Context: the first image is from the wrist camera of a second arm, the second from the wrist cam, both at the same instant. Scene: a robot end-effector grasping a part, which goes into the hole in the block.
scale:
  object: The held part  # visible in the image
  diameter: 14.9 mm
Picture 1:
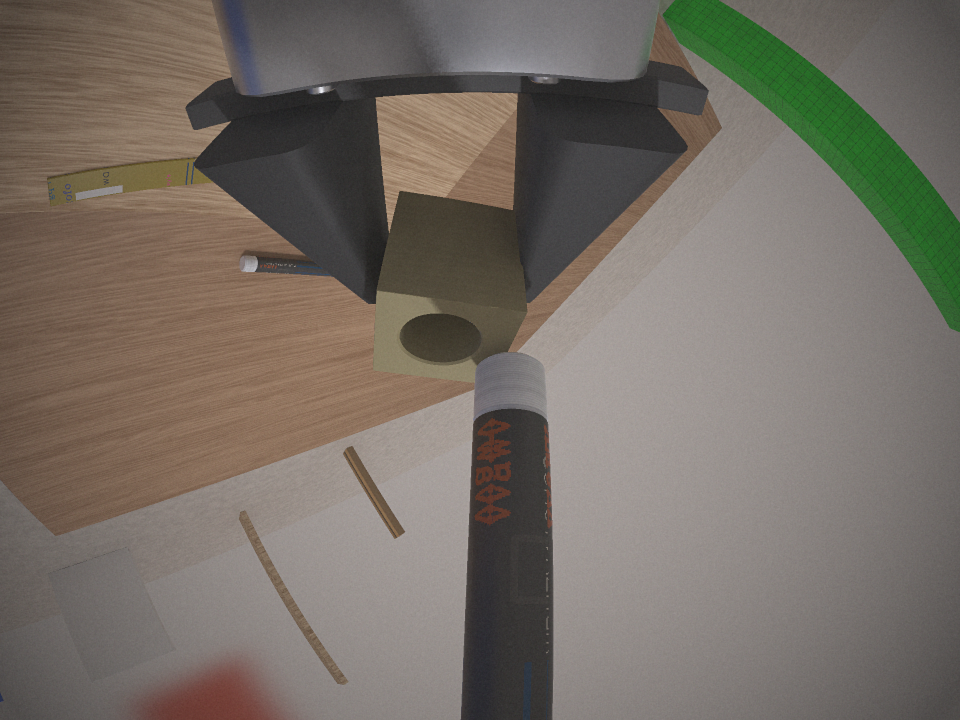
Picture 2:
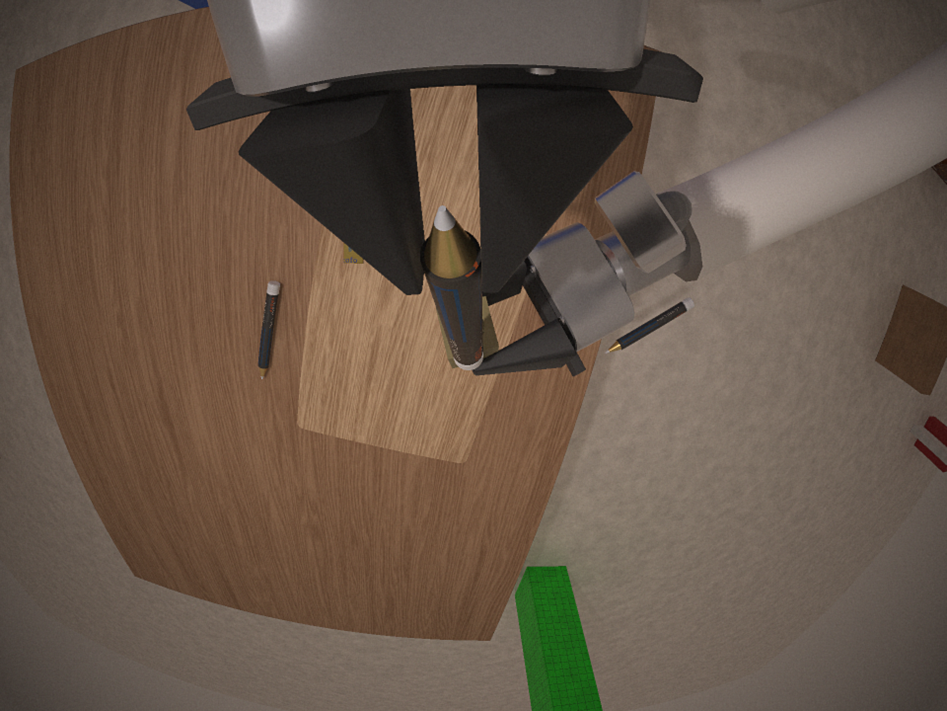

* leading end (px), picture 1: (510, 369)
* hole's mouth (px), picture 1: (440, 341)
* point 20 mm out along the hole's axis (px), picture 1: (435, 432)
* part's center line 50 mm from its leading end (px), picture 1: (509, 617)
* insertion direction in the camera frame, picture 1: [0.00, -0.83, 0.56]
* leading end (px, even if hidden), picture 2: (468, 356)
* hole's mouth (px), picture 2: (468, 325)
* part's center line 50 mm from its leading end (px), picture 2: (463, 328)
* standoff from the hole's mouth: 2.0 mm
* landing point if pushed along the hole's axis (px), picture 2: (468, 356)
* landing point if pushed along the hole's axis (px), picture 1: (509, 361)

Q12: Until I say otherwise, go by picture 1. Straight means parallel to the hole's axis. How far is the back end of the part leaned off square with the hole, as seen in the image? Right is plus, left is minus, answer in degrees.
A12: -2°

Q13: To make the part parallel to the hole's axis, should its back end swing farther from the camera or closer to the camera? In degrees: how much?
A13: farther, 1°

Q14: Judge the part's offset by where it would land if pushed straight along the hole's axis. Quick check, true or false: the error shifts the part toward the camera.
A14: False

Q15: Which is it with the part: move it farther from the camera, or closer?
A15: Move it closer to the camera, 7.2 mm.

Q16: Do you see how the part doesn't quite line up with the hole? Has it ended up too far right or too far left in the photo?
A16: It's ended up too far right.

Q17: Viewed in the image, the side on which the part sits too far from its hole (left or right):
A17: Right
